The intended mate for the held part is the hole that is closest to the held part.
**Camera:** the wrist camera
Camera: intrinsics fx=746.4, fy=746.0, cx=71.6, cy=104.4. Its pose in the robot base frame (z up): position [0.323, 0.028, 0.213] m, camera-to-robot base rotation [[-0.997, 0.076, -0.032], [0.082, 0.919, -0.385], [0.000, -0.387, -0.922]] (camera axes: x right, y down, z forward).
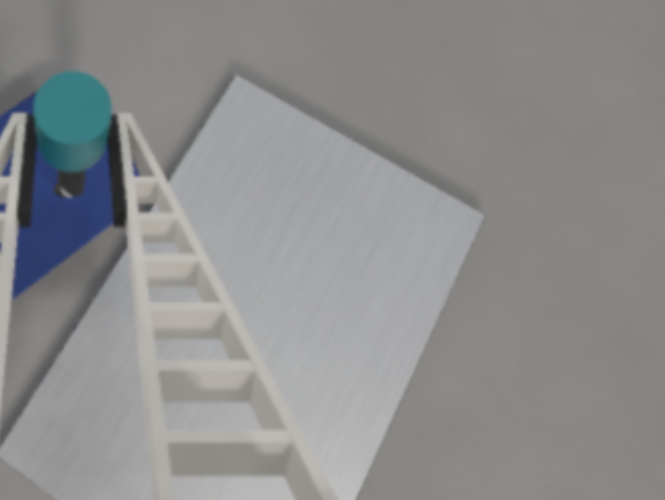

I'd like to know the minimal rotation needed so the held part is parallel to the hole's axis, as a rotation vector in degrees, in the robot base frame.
[2, 0, 0]
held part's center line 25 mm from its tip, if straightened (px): [70, 157]
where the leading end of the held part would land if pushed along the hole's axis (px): [70, 198]
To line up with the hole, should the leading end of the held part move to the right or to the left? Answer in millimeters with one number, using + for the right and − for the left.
-2.0
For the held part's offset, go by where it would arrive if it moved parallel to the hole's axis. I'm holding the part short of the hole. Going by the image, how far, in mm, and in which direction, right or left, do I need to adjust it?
2.0 mm, left
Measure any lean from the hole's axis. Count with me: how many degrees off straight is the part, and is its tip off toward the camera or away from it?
2 degrees, away from the camera.
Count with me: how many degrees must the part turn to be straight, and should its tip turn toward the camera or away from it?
2 degrees, toward the camera.
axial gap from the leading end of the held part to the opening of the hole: 11.0 mm
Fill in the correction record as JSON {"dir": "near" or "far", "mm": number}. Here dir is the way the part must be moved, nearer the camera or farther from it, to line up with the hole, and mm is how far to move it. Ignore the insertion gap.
{"dir": "far", "mm": 3.0}
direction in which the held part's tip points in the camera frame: [-0.01, 0.35, 0.94]
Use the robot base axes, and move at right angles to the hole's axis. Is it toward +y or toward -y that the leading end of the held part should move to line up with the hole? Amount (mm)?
3.1 mm -y
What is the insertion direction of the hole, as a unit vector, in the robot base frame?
[0.00, 0.00, -1.00]
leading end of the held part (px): [70, 187]
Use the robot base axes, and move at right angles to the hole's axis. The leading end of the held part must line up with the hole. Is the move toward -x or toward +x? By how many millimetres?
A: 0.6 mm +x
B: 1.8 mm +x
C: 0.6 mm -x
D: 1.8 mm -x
B
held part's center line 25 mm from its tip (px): [71, 162]
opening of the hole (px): [63, 188]
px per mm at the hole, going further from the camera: 3.4
